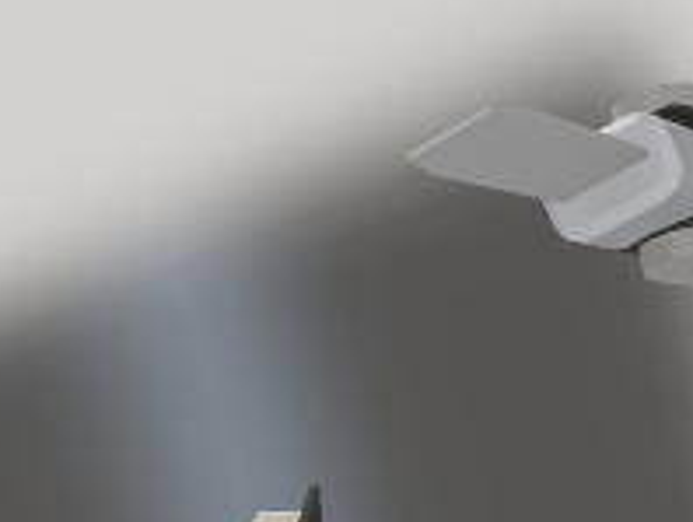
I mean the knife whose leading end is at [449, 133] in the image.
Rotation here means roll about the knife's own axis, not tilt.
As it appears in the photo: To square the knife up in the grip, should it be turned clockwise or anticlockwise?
Clockwise

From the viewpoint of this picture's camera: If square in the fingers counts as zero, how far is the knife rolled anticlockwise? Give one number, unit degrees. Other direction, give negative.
12

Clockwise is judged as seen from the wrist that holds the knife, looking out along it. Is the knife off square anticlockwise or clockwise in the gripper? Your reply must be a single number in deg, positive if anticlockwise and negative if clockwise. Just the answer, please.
-12

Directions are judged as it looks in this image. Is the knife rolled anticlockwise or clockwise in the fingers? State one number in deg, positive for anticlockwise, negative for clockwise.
12
